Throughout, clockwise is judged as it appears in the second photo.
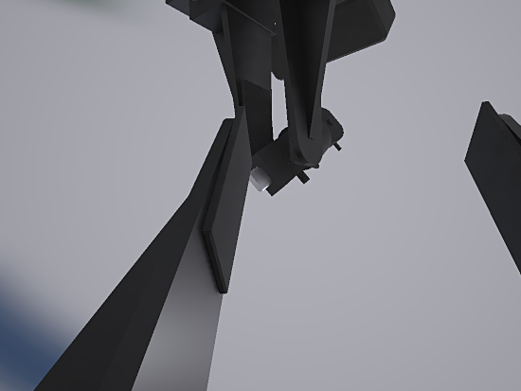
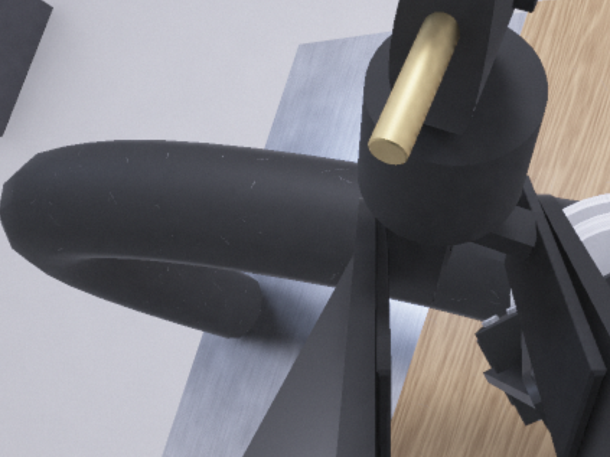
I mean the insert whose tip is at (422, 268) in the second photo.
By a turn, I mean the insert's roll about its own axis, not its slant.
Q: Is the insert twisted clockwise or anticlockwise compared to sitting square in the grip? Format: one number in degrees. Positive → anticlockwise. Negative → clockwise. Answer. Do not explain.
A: -22
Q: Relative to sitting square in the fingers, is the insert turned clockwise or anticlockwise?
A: Clockwise
